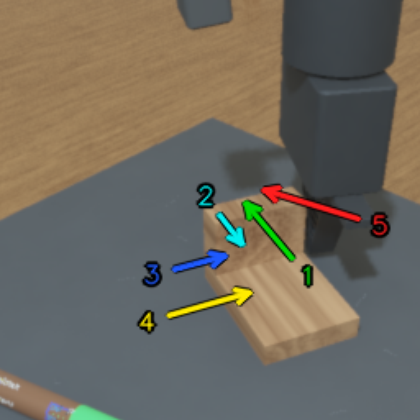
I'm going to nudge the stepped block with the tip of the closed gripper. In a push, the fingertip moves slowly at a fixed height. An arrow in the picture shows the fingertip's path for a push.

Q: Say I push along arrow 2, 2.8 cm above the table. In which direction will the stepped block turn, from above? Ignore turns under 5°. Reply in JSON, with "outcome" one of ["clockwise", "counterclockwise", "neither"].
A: {"outcome": "counterclockwise"}
